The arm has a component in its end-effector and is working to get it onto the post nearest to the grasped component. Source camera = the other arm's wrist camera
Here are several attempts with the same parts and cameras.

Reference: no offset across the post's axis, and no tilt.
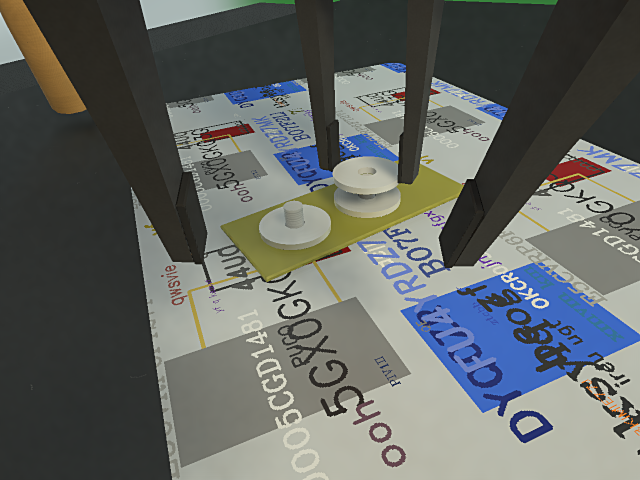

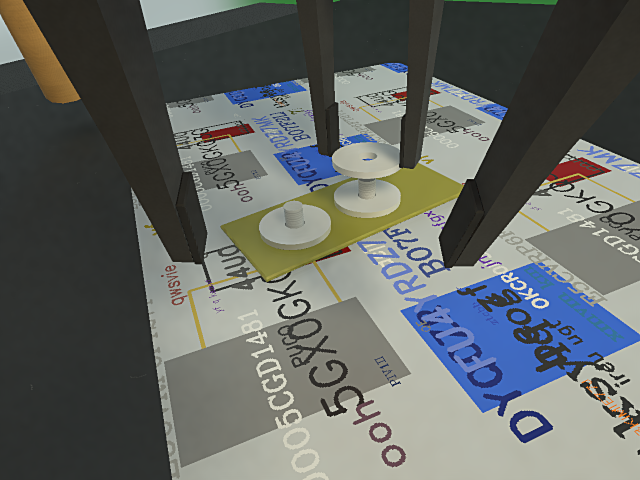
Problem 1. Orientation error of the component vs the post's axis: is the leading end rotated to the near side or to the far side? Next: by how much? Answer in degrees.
0.8 degrees to the near side
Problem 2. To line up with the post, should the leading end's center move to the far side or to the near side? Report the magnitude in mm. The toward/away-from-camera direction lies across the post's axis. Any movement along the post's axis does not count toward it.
3 mm to the far side
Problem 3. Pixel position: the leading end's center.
(367, 162)
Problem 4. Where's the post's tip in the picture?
(366, 177)

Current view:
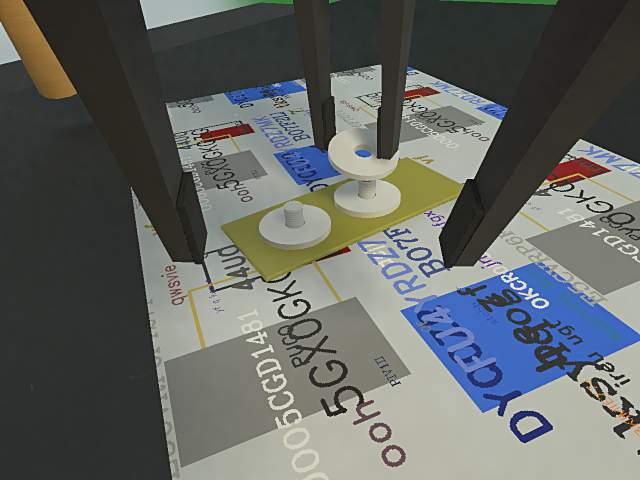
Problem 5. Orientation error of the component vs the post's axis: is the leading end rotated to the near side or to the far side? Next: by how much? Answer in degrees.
16.1 degrees to the far side
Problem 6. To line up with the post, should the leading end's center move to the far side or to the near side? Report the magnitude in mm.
0 mm
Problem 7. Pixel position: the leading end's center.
(362, 156)
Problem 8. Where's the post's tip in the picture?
(366, 177)

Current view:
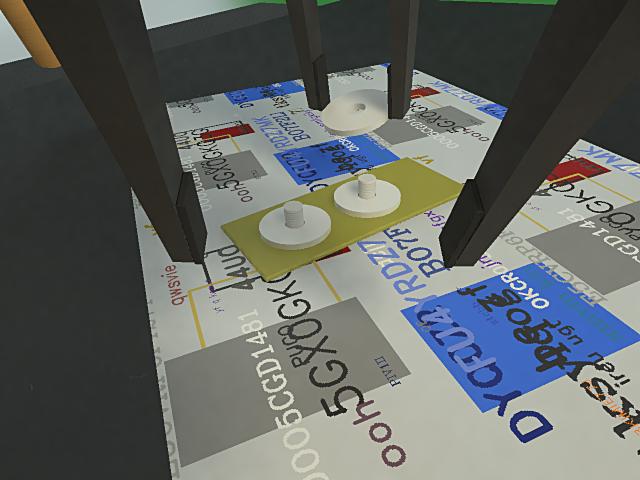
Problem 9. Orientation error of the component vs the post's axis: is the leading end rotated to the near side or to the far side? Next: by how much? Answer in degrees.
12.0 degrees to the far side
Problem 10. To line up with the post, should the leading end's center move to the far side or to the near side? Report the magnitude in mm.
11 mm to the near side
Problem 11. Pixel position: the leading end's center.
(357, 115)
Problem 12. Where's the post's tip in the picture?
(366, 177)
